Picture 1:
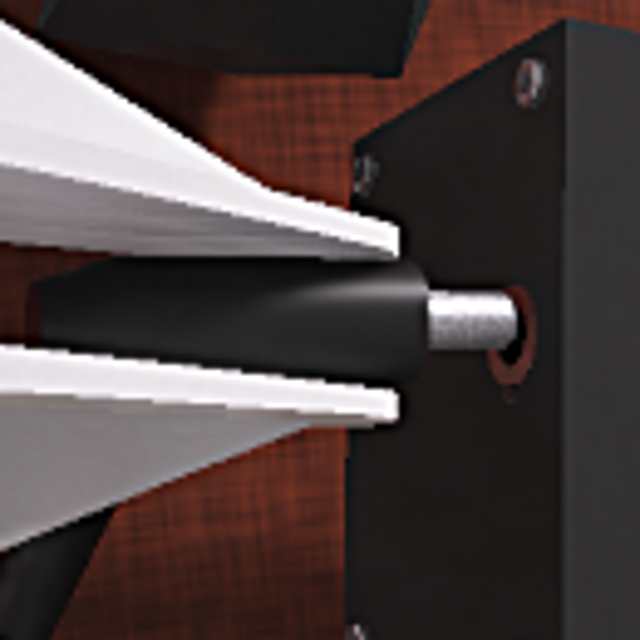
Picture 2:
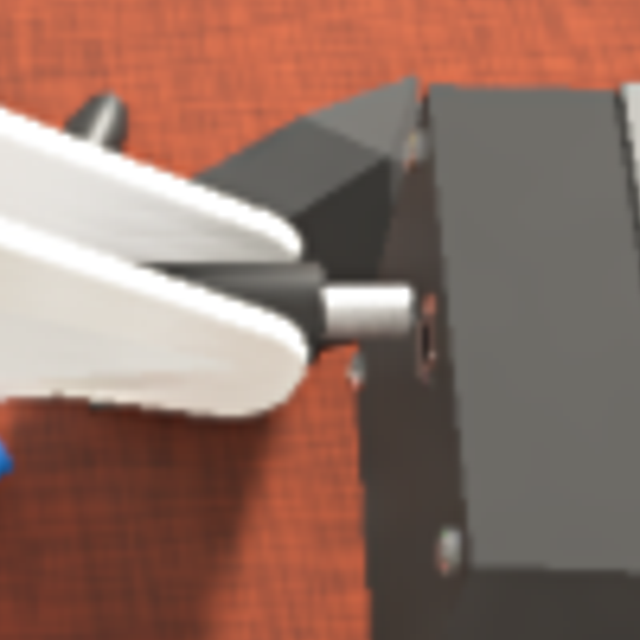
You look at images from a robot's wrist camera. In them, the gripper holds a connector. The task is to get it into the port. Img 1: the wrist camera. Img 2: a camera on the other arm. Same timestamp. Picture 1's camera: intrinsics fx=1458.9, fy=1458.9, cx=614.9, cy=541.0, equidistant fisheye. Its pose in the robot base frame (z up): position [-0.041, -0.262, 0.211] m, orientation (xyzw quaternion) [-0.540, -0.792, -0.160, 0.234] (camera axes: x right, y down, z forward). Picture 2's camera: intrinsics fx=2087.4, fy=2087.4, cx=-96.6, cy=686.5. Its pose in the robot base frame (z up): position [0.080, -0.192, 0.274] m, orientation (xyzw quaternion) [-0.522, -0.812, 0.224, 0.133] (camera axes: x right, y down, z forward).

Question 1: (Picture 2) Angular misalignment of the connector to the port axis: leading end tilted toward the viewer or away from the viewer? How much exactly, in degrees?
Away, 4°
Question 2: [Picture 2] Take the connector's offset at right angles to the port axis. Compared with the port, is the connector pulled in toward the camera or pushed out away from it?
Pulled in
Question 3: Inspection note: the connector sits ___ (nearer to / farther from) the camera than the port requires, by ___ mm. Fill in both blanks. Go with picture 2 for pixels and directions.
Nearer to, 2 mm
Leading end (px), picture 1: (506, 321)
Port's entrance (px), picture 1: (511, 335)
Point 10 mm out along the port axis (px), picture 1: (419, 328)
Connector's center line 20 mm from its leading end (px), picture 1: (312, 321)
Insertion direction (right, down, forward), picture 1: [0.84, 0.00, 0.54]
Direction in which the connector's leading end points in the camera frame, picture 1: [0.83, -0.07, 0.56]
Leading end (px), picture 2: (411, 312)
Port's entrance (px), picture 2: (427, 338)
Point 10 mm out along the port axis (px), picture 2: (339, 335)
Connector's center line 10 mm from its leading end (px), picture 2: (323, 313)
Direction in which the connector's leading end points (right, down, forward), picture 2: [1.00, -0.01, 0.01]
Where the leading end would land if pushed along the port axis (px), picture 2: (432, 313)
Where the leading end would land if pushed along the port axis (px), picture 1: (528, 323)
